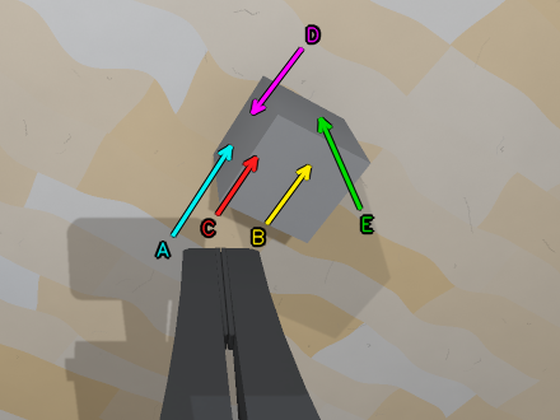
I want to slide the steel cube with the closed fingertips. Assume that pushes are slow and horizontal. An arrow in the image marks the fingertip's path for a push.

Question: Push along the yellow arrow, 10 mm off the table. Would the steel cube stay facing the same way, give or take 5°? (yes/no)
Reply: no
